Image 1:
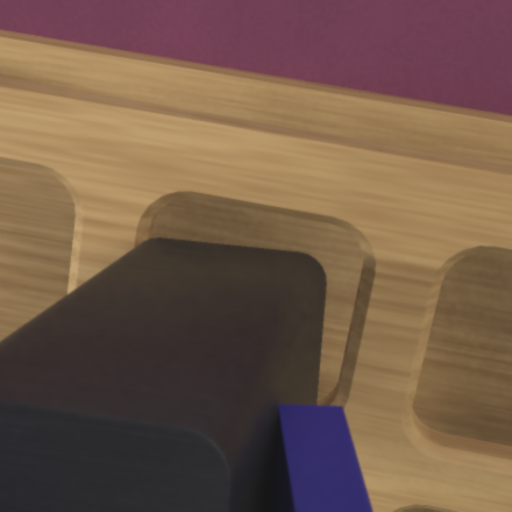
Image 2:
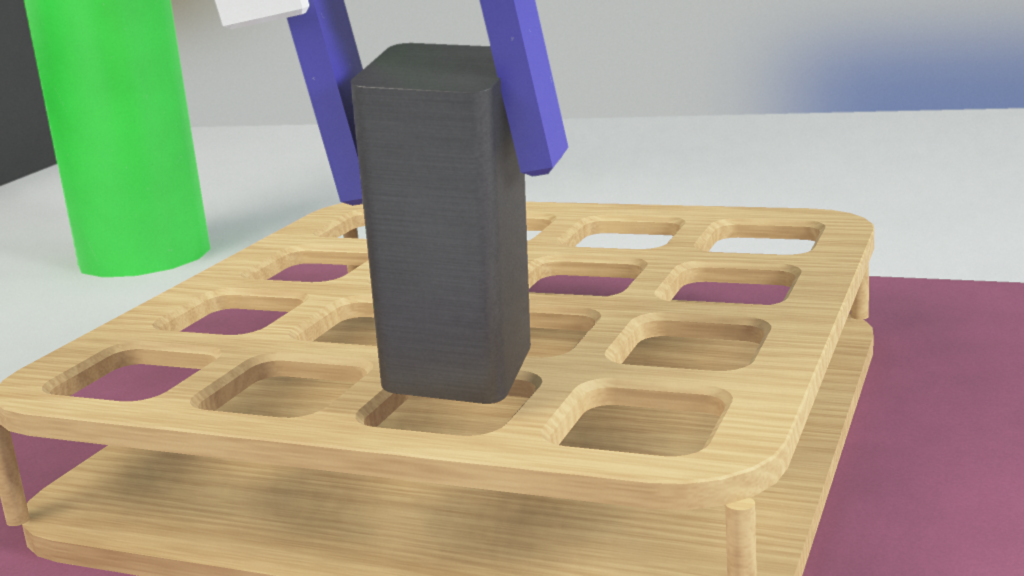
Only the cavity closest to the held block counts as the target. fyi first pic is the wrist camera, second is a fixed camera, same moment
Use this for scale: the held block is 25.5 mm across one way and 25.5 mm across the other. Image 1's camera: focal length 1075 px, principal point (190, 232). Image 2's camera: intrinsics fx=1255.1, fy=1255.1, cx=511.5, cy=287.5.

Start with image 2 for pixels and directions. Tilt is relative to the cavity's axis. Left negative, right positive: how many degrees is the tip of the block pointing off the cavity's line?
-2°

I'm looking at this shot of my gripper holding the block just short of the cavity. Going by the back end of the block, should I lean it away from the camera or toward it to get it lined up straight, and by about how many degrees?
Away from the camera, 10°

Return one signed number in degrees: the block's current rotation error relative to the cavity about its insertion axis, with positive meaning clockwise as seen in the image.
-6

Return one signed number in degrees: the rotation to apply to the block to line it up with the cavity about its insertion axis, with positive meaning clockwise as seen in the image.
6

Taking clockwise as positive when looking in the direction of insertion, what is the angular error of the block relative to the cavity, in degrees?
-6°

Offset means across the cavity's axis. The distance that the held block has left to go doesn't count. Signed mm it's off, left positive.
-2.1 mm
